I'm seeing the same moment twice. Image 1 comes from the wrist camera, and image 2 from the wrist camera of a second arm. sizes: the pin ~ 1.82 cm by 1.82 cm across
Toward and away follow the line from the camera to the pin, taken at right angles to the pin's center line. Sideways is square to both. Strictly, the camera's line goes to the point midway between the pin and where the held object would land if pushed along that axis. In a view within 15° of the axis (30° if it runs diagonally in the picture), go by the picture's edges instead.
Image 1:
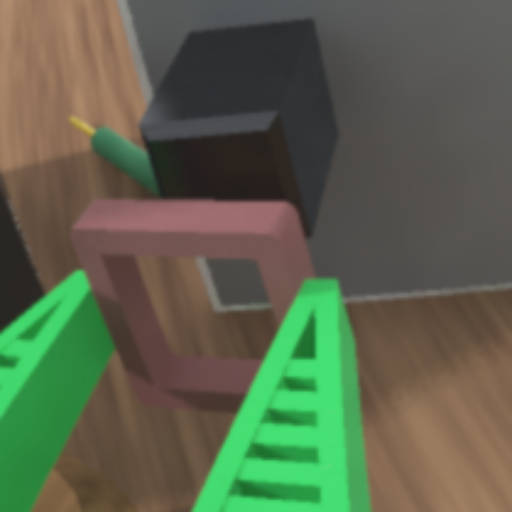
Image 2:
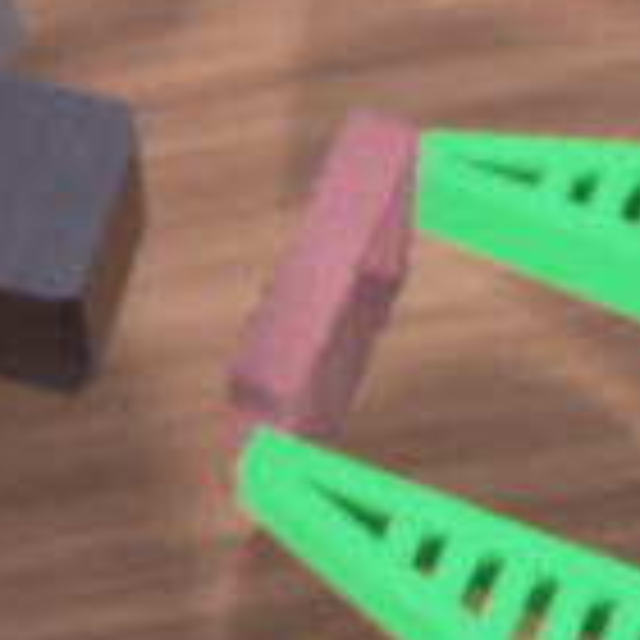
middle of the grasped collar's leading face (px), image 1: (219, 294)
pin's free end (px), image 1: (222, 189)
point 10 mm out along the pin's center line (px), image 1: (204, 239)
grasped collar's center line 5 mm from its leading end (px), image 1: (203, 323)
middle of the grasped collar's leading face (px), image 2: (292, 305)
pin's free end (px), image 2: (116, 256)
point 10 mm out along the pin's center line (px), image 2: (235, 284)
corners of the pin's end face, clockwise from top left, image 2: (137, 129), (148, 222), (96, 378), (79, 295)
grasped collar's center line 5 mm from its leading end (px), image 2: (348, 327)
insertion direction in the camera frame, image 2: [-0.97, -0.23, 0.11]
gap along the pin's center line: 14 mm
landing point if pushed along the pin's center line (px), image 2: (125, 266)
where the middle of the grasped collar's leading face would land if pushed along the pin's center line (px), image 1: (244, 219)
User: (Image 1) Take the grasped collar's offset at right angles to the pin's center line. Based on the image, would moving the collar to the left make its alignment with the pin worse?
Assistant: No
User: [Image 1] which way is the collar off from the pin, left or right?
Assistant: right
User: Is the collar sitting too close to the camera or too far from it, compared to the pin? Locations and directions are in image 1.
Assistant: Too far
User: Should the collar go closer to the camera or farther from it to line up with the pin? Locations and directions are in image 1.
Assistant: Closer
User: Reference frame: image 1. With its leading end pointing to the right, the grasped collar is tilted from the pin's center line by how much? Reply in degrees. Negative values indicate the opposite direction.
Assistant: 8
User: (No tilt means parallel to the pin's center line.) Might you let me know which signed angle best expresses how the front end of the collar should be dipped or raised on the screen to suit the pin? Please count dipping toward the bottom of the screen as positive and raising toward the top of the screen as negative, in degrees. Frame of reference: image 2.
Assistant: +8°
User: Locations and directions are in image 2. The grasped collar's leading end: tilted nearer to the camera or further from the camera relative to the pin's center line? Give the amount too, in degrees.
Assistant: further, 4°
